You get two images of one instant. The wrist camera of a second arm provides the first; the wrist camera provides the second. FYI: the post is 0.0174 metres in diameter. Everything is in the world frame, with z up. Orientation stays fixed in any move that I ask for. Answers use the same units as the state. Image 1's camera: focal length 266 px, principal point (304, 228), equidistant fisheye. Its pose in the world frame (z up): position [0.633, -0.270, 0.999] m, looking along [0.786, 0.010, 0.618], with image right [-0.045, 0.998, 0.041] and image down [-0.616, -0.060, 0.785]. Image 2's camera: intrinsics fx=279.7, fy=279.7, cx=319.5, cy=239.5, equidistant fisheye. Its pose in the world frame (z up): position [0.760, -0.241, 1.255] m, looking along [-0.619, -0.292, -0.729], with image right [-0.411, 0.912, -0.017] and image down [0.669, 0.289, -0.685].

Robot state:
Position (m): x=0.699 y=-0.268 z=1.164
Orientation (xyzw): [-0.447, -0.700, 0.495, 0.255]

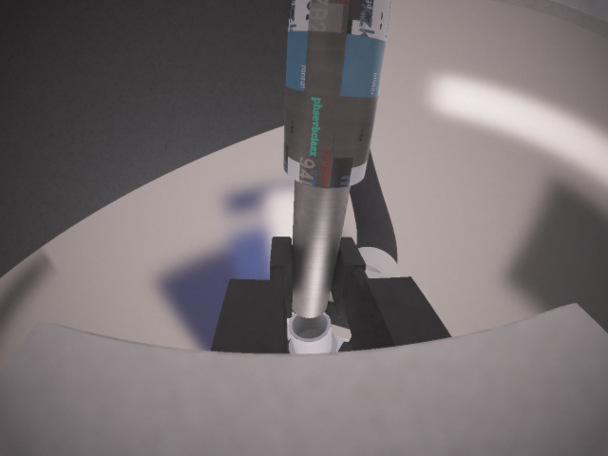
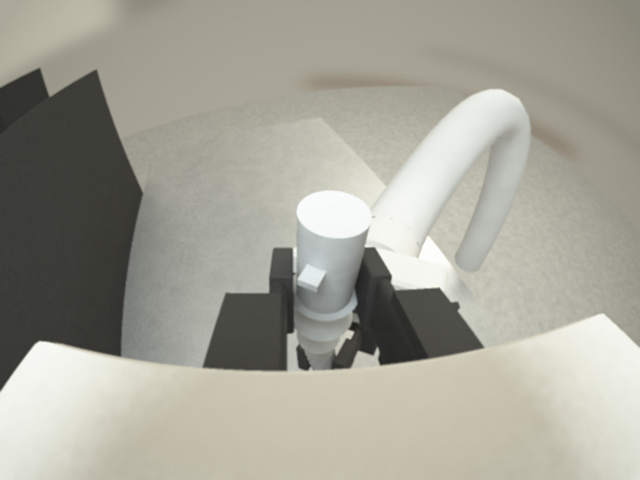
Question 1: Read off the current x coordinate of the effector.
0.699 m
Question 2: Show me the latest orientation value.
[-0.447, -0.700, 0.495, 0.255]
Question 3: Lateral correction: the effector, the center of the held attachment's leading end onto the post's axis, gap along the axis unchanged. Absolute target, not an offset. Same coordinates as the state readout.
x=0.699 y=-0.270 z=1.164
